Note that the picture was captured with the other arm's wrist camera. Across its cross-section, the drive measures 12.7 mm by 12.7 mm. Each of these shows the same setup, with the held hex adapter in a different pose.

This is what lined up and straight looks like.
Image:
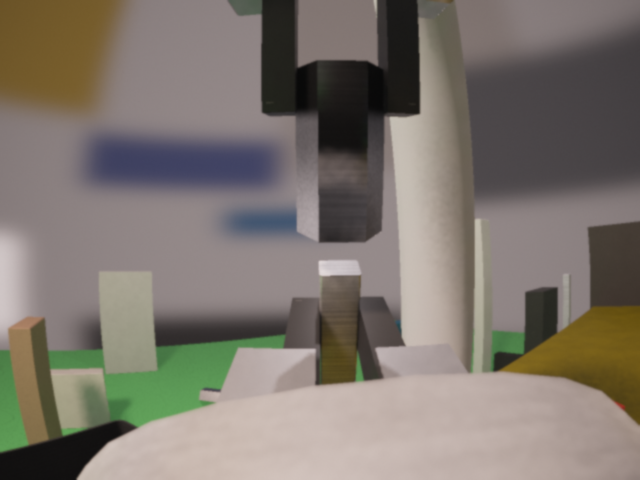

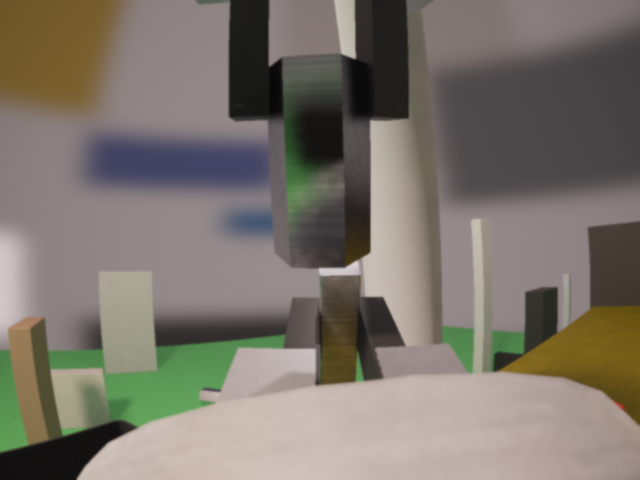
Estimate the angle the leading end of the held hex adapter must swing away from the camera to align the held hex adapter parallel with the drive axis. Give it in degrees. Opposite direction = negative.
1
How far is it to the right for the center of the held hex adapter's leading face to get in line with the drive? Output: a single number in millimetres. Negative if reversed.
5
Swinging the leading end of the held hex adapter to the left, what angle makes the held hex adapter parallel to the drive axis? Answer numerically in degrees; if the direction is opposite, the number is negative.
1
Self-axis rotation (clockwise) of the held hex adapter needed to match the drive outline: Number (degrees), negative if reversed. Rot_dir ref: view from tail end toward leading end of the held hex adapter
-6
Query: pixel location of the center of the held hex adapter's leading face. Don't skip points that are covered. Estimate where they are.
x=322, y=253
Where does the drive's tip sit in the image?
x=339, y=267
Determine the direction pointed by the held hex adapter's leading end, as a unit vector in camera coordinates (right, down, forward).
[0.03, 0.96, 0.27]

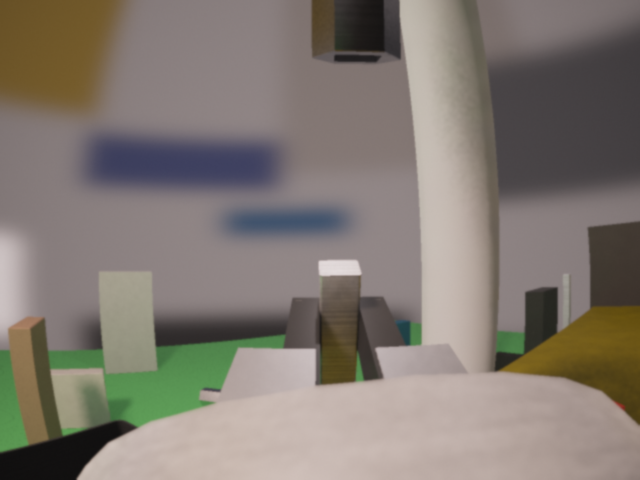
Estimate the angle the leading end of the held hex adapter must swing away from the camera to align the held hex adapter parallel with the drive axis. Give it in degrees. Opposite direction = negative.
-4
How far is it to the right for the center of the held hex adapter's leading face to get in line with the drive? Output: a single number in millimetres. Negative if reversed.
-5
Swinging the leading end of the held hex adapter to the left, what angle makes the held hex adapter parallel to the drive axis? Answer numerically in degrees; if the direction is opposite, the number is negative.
0
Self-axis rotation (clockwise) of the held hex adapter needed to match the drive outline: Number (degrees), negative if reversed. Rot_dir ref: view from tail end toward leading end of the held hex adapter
-2
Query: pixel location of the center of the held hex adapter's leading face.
x=356, y=58
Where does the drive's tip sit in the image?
x=339, y=267
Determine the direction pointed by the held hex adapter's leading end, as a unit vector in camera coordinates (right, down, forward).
[0.01, 0.94, 0.34]

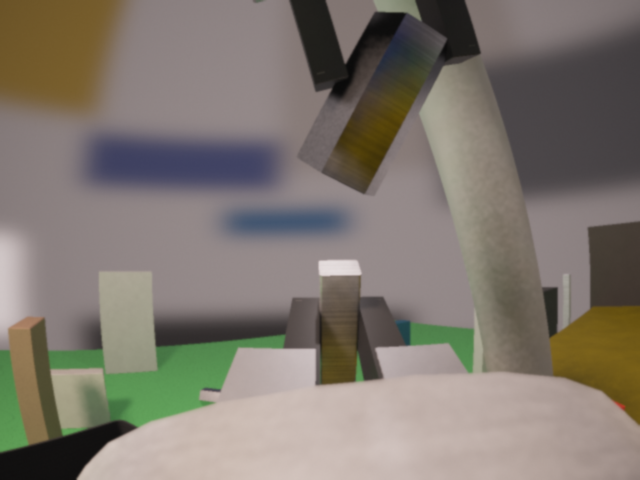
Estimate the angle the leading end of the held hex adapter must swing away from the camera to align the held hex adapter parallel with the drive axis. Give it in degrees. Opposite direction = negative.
2
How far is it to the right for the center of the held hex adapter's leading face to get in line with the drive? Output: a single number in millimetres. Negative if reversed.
1
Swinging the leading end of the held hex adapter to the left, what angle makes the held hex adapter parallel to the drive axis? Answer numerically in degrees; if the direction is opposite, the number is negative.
-27
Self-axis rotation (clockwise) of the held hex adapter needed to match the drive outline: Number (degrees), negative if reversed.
7
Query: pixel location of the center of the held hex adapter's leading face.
x=336, y=177
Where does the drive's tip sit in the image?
x=339, y=267
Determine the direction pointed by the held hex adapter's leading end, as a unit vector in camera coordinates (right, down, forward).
[-0.46, 0.86, 0.24]

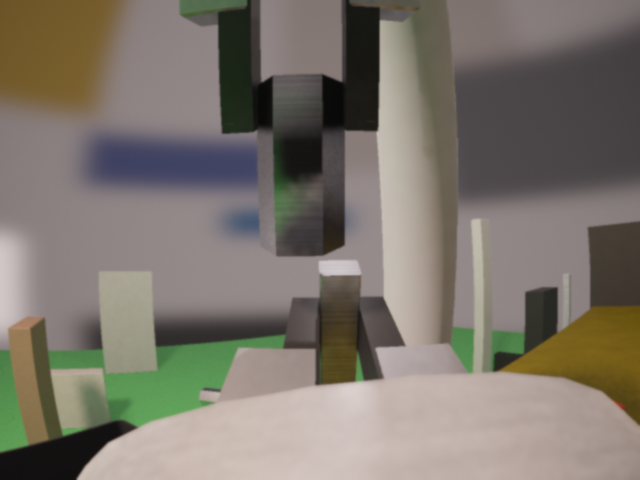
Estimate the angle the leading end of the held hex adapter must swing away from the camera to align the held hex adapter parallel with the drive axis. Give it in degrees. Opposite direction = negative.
4
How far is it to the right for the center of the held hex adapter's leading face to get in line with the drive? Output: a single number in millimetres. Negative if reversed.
11
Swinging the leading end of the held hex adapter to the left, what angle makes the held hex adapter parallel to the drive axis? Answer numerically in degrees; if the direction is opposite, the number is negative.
0
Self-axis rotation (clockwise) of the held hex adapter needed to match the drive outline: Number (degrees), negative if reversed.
-1
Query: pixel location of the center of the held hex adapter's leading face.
x=302, y=246
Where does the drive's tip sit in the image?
x=339, y=267
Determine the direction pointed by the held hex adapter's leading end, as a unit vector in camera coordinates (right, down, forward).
[0.01, 0.97, 0.22]

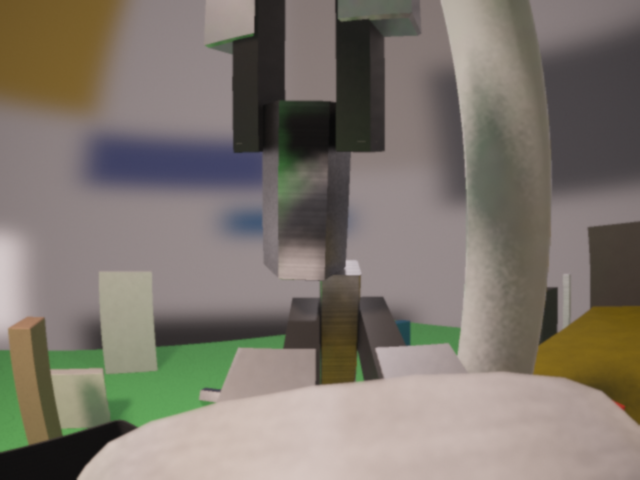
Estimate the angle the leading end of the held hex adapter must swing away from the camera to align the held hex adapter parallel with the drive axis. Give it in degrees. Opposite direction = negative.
0
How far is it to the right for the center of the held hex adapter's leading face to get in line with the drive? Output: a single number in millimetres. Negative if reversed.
11
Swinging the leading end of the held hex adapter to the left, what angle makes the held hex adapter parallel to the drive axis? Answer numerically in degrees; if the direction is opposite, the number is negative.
-2
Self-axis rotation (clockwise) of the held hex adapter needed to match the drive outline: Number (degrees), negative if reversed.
-2
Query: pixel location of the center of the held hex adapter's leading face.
x=304, y=266
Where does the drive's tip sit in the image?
x=339, y=267
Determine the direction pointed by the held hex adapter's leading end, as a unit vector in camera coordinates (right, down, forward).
[-0.03, 0.96, 0.28]

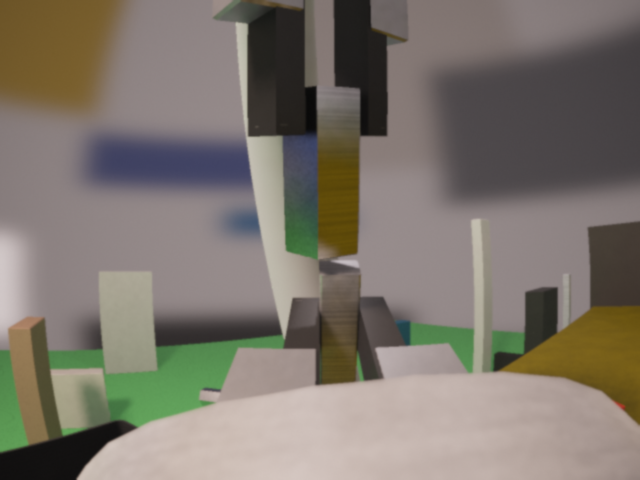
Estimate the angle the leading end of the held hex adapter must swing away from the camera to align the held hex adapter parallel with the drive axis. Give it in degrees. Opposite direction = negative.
0
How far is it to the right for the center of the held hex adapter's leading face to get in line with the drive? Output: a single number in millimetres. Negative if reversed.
5
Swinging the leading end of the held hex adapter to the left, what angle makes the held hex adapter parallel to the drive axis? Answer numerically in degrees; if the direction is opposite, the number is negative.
0
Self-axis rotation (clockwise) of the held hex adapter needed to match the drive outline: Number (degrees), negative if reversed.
22
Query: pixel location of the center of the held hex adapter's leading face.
x=323, y=246
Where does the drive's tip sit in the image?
x=339, y=267
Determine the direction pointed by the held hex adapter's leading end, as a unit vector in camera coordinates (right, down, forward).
[0.01, 0.96, 0.28]
